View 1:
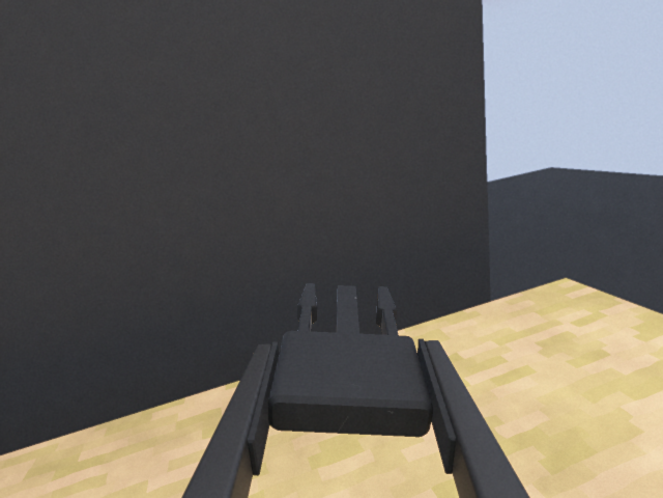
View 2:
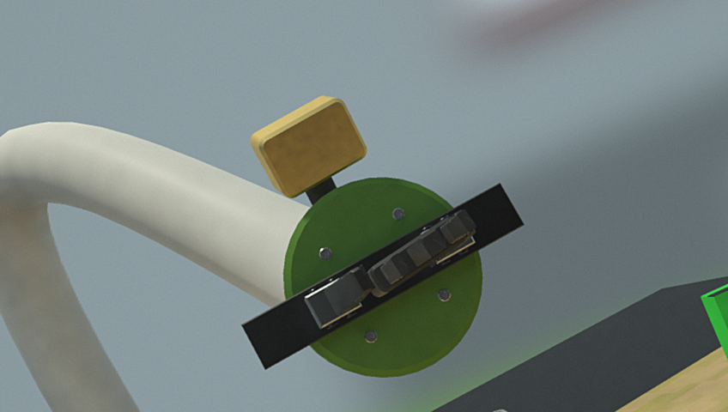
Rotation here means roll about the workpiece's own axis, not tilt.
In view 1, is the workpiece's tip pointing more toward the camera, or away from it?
Away
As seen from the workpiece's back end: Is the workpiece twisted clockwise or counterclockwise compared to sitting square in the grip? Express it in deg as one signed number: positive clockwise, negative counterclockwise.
5
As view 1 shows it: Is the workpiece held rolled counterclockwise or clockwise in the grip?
Clockwise
